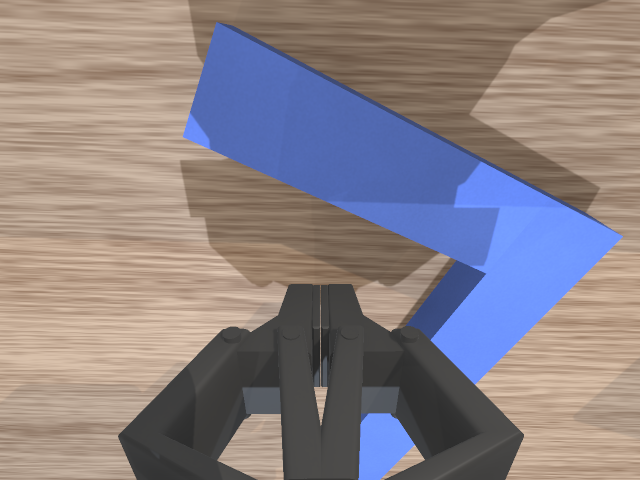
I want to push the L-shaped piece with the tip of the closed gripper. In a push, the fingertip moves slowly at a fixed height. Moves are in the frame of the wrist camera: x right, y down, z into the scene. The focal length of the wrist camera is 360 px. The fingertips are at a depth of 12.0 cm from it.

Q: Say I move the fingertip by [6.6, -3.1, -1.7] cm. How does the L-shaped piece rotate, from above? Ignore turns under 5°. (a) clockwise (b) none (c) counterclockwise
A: a
